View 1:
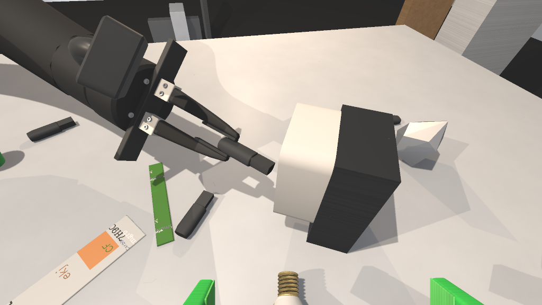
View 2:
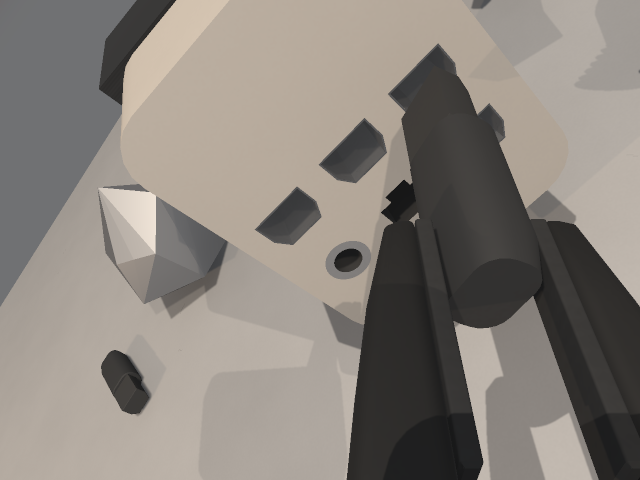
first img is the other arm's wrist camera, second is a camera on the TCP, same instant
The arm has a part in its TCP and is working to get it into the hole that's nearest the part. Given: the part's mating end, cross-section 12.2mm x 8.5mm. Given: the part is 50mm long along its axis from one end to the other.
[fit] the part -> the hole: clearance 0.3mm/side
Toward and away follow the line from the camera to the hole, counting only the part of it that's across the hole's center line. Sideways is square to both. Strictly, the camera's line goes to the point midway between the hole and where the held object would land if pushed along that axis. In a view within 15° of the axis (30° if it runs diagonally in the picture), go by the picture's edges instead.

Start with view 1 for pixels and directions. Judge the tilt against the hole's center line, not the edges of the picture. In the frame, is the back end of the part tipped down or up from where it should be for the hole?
up

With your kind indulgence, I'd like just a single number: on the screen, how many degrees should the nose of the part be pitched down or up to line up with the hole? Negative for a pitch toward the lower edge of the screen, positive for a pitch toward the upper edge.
+15°

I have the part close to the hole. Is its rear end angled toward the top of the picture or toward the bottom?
Top

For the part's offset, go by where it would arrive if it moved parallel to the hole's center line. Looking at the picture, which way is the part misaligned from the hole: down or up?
Up

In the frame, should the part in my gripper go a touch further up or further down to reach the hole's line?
down

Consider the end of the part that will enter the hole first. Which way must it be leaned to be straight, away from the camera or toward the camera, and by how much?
Away from the camera, 6°
